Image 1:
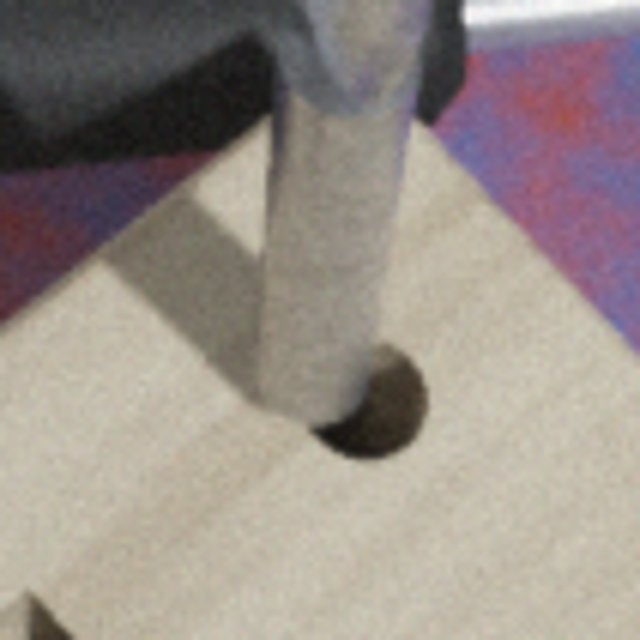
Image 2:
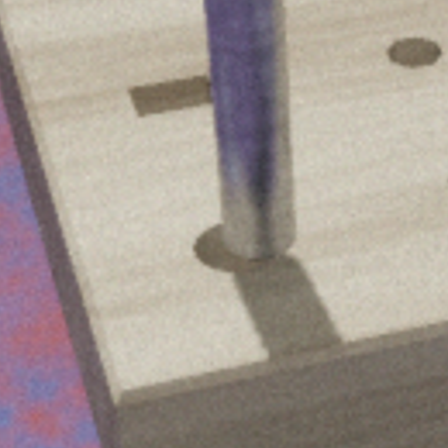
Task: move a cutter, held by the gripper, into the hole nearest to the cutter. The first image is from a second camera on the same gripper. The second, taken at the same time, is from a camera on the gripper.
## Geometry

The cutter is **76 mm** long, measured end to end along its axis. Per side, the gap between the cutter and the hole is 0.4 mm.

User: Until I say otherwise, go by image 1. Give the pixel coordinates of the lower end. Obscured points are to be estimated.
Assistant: (311, 374)
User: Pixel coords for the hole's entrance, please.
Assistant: (364, 399)
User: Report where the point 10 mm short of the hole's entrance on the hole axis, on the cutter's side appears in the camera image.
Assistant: (376, 318)
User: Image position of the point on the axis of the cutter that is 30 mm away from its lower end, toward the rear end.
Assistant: (344, 91)
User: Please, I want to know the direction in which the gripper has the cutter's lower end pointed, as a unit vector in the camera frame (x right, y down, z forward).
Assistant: [-0.16, 0.18, 0.97]
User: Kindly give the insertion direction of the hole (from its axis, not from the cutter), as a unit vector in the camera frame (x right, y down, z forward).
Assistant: [-0.16, 0.18, 0.97]
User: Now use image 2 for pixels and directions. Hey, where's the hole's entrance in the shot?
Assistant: (234, 246)
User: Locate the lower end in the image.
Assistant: (260, 241)
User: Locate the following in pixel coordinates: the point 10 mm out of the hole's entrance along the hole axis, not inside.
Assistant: (226, 141)
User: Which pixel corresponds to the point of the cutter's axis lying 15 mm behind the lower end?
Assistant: (249, 77)
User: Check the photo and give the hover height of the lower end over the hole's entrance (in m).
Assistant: 0.0017 m
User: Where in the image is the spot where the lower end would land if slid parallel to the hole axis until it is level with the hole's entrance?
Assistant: (261, 258)
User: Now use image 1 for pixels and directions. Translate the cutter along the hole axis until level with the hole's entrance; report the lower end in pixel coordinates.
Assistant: (309, 387)
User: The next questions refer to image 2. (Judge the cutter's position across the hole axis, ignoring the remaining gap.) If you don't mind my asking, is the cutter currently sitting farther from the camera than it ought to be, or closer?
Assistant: closer
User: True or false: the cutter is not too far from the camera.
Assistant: True
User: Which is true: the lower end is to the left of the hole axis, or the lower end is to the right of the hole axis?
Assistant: Right
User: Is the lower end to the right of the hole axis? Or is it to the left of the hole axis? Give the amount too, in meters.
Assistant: Right, 0.0020 m
